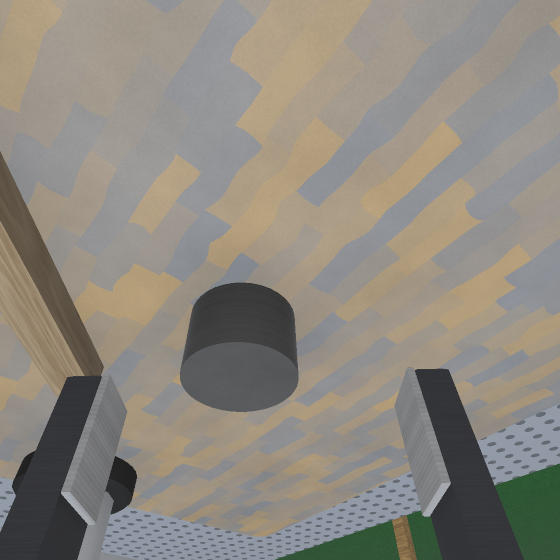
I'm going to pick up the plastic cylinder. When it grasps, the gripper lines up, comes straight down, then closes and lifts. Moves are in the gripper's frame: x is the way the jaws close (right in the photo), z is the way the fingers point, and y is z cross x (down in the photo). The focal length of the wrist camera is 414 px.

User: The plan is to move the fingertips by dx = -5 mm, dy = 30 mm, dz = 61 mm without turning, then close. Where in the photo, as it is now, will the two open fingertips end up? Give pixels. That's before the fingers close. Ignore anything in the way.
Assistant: (157, 320) and (350, 316)

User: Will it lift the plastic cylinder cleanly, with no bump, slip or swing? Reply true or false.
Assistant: true

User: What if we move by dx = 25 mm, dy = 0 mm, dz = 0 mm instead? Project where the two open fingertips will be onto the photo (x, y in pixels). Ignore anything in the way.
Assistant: (193, 391) and (471, 385)

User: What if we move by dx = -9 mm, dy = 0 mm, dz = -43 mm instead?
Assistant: (44, 532) and (405, 522)

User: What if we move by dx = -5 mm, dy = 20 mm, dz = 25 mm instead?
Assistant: (136, 368) and (366, 364)

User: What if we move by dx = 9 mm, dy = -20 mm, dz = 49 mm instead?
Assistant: (160, 258) and (401, 254)

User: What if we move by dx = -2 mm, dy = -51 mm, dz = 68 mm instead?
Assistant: (128, 165) and (377, 161)

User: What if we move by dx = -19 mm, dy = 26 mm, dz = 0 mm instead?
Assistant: (88, 431) and (339, 426)

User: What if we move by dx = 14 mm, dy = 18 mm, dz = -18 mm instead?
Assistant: (159, 467) and (440, 460)

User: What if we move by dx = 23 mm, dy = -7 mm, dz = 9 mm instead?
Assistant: (188, 358) and (463, 352)
